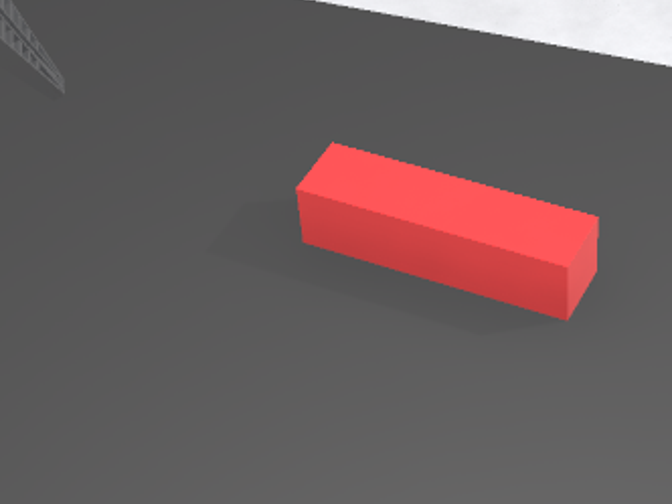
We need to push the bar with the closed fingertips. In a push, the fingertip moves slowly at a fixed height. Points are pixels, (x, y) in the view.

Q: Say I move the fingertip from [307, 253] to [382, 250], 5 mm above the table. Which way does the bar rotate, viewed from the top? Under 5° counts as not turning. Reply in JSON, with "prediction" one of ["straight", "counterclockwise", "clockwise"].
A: {"prediction": "clockwise"}
